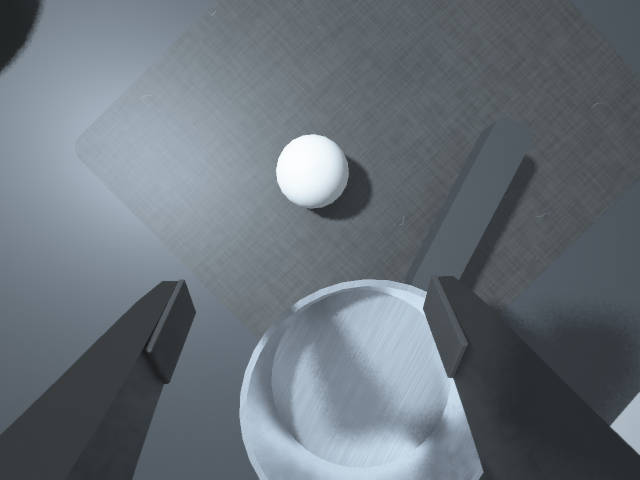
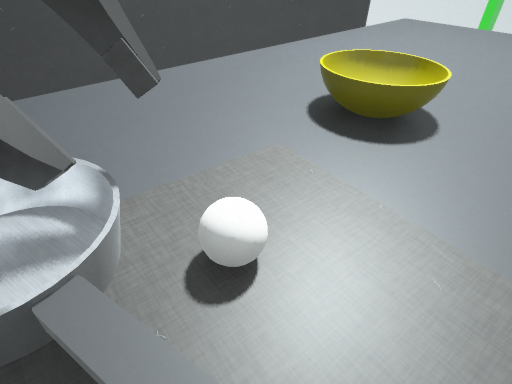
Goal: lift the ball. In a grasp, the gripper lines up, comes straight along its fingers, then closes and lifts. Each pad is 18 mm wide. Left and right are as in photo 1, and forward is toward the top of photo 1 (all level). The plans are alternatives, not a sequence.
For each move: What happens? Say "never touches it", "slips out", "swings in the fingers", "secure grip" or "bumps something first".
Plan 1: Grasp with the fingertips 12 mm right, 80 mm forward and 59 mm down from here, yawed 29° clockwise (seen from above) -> slips out
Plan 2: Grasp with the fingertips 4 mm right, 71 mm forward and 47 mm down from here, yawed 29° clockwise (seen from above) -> slips out
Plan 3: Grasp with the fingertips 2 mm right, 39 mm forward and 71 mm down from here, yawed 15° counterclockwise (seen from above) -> slips out
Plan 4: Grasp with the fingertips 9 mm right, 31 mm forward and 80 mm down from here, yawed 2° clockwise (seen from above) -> bumps something first
